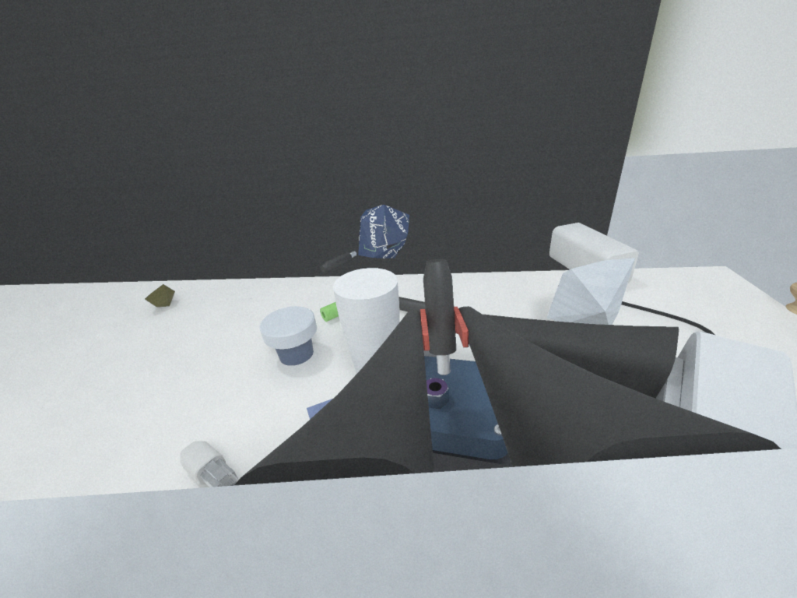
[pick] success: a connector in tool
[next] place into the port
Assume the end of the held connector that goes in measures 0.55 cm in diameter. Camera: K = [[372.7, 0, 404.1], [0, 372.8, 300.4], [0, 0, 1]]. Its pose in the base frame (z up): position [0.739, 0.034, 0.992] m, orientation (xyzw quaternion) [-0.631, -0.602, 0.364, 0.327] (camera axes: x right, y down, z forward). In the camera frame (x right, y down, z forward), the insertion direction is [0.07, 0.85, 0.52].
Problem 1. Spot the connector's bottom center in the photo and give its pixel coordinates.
(444, 373)
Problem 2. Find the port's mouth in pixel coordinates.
(435, 386)
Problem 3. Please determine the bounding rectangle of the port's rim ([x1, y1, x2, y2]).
[428, 382, 441, 391]
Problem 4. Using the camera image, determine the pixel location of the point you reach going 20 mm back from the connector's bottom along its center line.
(441, 330)
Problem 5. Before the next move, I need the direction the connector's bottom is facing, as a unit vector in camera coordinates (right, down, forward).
[0.09, 0.96, 0.25]
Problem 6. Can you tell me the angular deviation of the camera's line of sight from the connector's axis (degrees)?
64
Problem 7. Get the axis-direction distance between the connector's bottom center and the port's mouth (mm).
16.1
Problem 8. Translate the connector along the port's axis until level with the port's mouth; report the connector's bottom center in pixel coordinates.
(444, 399)
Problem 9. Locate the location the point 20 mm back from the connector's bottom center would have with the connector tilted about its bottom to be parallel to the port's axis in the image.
(443, 336)
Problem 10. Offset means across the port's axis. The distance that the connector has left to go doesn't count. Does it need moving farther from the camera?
Yes.
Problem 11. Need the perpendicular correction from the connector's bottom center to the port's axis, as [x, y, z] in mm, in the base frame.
[-8.6, -3.7, 0.0]
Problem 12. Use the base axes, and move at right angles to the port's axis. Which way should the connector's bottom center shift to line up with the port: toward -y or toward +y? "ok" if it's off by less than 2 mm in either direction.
-y
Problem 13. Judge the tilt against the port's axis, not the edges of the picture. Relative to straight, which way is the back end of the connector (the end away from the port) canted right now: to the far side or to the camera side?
Far side
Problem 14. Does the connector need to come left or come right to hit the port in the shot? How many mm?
Left, 4.3 mm
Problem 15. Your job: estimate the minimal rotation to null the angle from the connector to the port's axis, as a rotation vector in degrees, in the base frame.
[-1, 17, 0]
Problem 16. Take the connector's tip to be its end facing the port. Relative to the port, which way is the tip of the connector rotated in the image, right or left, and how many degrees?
Right, 3 degrees
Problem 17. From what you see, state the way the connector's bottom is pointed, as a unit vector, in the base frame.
[0.29, 0.02, -0.96]
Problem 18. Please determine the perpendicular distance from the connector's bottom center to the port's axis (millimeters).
9.3
